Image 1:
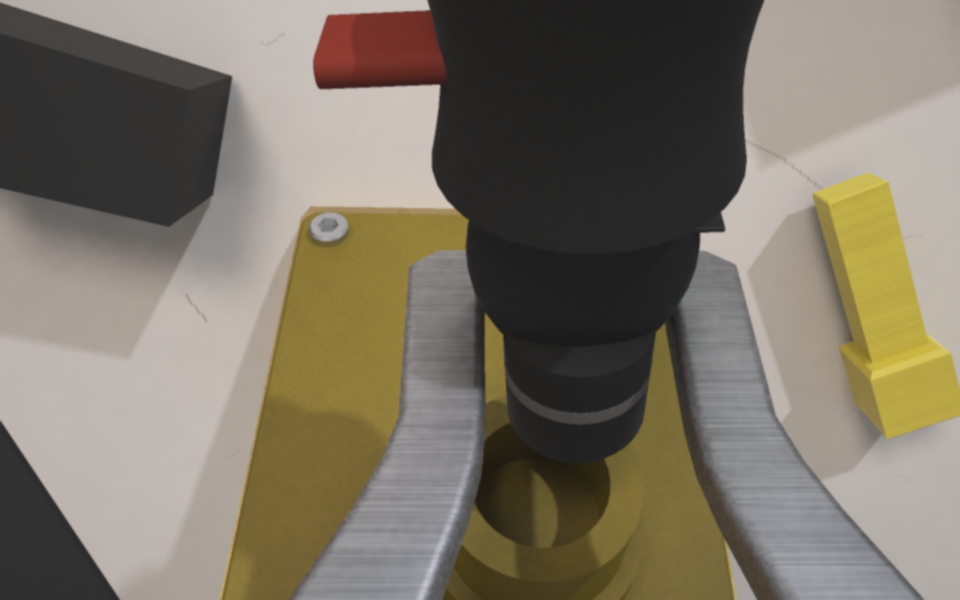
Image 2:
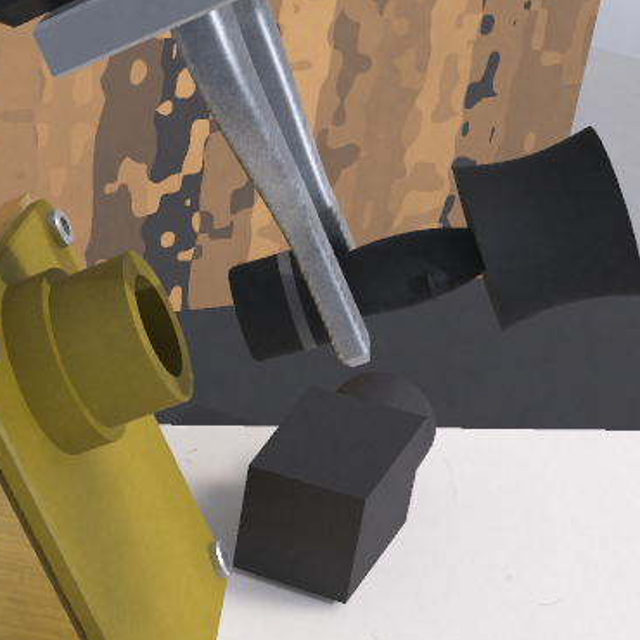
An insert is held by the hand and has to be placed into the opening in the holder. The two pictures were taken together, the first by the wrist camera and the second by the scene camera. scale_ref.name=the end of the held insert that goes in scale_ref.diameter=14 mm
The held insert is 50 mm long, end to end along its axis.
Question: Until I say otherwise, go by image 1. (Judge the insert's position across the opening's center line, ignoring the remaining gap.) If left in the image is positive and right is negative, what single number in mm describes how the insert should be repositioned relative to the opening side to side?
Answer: +2 mm
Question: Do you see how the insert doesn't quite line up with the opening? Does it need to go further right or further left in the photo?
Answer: It needs to go further left.
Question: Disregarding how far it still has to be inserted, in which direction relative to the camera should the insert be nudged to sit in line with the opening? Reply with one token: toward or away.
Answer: toward
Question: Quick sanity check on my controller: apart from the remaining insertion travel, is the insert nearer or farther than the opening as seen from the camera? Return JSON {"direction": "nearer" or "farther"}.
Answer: {"direction": "farther"}
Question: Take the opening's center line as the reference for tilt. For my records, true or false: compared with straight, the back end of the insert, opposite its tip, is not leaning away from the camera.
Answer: False
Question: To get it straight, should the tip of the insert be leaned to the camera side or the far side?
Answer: Lean it 5° to the far side.
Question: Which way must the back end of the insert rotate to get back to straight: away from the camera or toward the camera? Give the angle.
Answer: Toward the camera, 5°
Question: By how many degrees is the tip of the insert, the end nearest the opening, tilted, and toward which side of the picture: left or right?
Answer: 5° to the right
